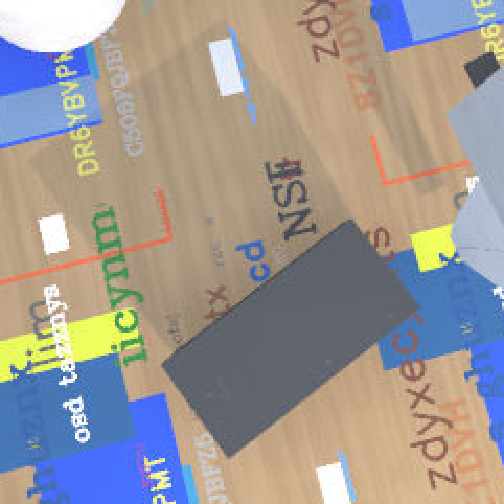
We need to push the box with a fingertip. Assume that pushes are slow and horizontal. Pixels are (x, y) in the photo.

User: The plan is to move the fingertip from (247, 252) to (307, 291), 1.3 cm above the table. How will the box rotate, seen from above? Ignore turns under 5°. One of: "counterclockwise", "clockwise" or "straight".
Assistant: clockwise
